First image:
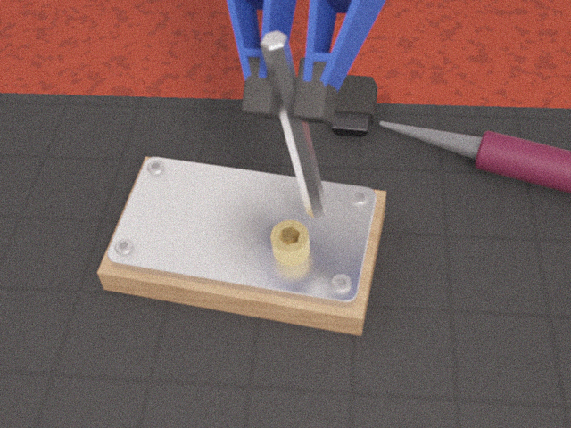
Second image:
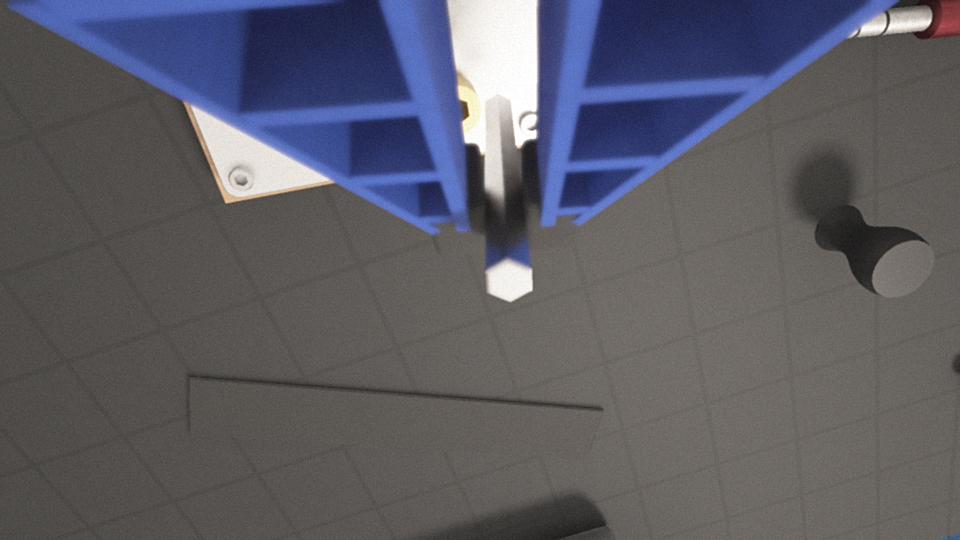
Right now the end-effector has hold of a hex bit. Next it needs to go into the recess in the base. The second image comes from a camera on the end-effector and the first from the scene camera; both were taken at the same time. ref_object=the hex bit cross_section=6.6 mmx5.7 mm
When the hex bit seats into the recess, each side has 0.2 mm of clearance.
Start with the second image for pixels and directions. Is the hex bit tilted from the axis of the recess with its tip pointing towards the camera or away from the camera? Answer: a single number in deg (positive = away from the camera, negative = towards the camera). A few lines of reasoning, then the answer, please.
If it were straight, the hex bit would be seen about 21° from end-on
It's seen about 18° from end-on
Its tail end leans 21 - 18 = 3° towards the camera, so its tip points away from the camera
So: 3

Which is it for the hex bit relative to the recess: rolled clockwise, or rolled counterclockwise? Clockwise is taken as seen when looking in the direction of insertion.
Clockwise

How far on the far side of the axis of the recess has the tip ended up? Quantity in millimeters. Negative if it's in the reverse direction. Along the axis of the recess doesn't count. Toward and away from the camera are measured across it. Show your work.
The second image: tip at [498, 107], recess at [456, 111]
The first image: tip at [317, 210], recess at [289, 235]
Let g be the gap along the axis, d the offset away from the second image's camera, and s the offset to the right in the second image
s ≈ 9.1 mm
In the second image it looks 1.7 mm out along the axis: 0.34 g + 0.94 d - 0.08 s = 1.7
In the first image it looks 6.6 mm out along the axis: 0.53 g - 0.84 d - 0.1 s = 6.6
Solving: g = 11.6 mm, d = -1.6 mm
So: -1.6
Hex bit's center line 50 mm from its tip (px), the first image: [287, 92]
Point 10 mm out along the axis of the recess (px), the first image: [287, 218]
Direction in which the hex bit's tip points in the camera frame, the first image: [0.19, 0.59, 0.78]
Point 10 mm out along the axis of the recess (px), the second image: [460, 126]
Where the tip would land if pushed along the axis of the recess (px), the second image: [490, 90]
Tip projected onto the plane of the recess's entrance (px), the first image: [318, 231]
